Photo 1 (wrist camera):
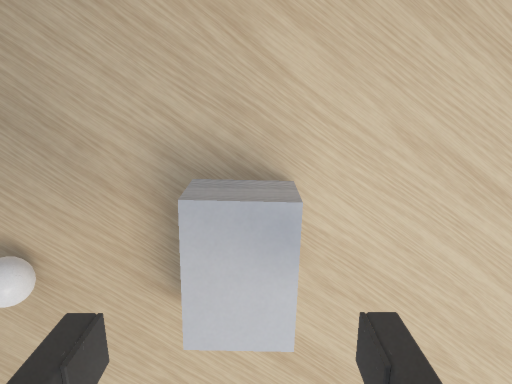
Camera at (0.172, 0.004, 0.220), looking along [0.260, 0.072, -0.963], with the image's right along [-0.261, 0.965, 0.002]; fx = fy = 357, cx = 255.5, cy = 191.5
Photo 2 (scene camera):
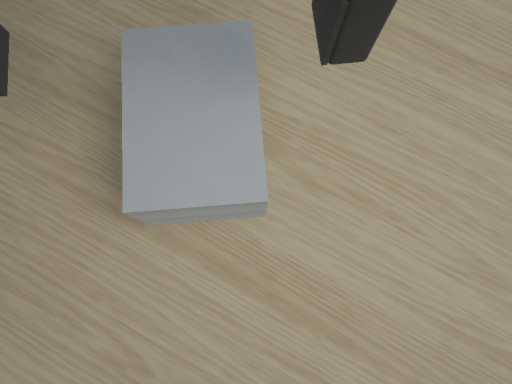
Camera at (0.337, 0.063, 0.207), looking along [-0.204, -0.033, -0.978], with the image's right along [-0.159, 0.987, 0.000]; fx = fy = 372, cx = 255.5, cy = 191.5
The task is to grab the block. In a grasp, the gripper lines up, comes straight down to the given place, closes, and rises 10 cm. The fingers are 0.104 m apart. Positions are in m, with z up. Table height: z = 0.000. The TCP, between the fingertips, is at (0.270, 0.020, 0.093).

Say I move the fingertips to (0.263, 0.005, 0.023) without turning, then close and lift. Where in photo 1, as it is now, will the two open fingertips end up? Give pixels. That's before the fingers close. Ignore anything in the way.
(130, 245) and (305, 244)

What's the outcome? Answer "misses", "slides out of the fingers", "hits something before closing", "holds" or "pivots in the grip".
holds

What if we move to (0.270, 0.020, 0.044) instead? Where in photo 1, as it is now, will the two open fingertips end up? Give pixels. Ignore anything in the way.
(143, 277) and (332, 276)

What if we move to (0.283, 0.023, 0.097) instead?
(104, 372) and (355, 371)
